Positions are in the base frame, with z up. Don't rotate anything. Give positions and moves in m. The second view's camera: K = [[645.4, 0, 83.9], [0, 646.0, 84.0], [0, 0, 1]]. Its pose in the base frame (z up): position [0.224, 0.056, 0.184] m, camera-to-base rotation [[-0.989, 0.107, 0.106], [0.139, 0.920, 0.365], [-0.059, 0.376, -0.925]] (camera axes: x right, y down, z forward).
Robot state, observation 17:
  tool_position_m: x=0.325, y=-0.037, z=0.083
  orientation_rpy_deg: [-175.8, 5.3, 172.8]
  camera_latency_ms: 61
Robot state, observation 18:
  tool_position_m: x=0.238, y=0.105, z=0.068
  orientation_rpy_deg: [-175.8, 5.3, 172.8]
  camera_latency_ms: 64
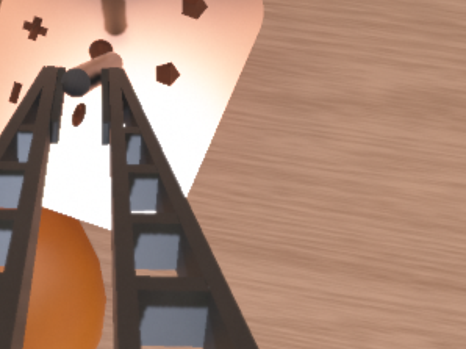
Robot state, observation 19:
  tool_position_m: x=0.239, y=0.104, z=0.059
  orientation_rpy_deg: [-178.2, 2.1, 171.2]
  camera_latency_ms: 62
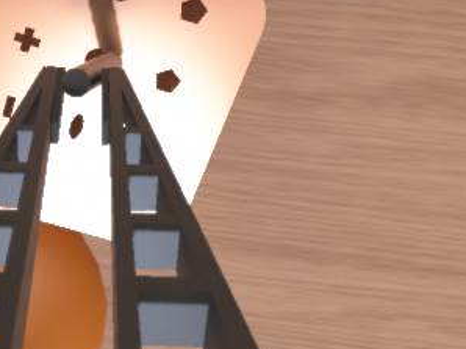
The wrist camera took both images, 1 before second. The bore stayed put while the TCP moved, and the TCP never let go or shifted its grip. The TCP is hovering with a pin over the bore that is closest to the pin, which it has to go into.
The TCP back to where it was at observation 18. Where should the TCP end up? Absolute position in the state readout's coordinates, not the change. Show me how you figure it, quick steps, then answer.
Now at x=0.239, y=0.104, z=0.059
Move by x=-0.001, y=0.001, z=0.009
x: 0.239 - 0.001 = 0.238
y: 0.104 + 0.001 = 0.105
z: 0.059 + 0.009 = 0.068
Final answer: x=0.238, y=0.105, z=0.068
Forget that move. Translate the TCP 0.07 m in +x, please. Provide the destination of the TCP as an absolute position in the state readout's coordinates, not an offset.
x=0.309, y=0.104, z=0.059
